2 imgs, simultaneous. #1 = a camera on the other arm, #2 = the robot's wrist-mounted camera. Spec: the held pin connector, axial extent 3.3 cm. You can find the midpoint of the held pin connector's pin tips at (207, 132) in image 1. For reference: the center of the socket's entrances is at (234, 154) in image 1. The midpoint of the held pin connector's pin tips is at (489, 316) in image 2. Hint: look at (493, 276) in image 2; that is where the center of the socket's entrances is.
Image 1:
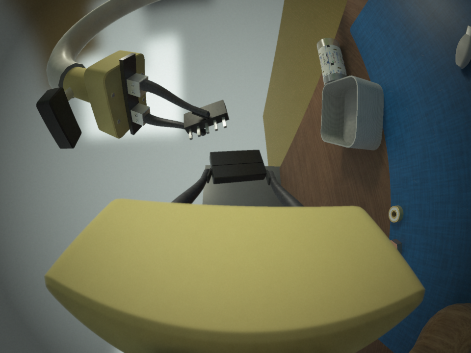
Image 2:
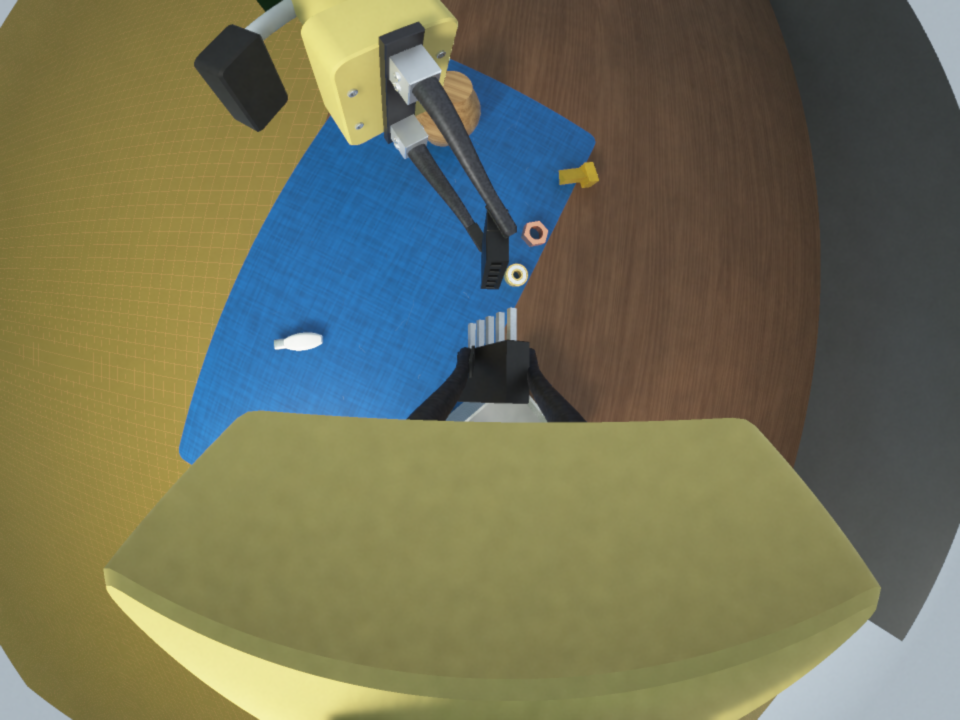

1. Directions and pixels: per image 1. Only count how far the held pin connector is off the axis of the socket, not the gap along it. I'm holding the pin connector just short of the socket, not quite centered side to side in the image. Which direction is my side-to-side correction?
Rightward.

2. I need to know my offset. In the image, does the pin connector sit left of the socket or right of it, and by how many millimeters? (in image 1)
Left of it, 19 mm

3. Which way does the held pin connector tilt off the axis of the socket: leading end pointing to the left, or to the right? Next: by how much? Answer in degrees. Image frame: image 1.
0°

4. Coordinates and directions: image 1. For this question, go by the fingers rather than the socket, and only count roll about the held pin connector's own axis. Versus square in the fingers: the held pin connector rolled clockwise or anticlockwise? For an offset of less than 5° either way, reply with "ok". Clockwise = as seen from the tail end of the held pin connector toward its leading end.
Clockwise

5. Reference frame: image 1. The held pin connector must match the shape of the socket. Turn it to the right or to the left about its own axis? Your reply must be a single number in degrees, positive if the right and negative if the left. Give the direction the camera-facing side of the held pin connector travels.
+24

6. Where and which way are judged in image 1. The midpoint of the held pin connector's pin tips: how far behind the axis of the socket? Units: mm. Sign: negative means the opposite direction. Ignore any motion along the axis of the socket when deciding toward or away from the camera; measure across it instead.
-7

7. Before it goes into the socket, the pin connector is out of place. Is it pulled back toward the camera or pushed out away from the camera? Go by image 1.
Pulled back

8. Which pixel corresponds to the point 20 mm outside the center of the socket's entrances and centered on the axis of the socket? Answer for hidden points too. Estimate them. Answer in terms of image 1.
(230, 136)

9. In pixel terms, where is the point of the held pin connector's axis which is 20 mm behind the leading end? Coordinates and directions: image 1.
(205, 118)

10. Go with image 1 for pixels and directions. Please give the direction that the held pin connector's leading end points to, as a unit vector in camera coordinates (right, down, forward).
[0.19, 0.84, -0.50]

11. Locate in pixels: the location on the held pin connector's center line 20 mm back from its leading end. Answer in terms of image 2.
(489, 368)

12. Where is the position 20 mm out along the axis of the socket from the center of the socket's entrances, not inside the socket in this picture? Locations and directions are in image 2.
(492, 320)

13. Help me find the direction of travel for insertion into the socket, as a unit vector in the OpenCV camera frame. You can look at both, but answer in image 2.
[0.02, -0.99, 0.10]

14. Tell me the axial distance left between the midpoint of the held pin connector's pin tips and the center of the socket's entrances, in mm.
23

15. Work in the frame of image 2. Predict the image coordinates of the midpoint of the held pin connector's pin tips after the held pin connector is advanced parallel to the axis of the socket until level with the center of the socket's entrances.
(490, 260)

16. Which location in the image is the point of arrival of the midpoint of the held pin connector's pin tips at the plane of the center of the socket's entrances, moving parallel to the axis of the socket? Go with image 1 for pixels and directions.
(210, 153)
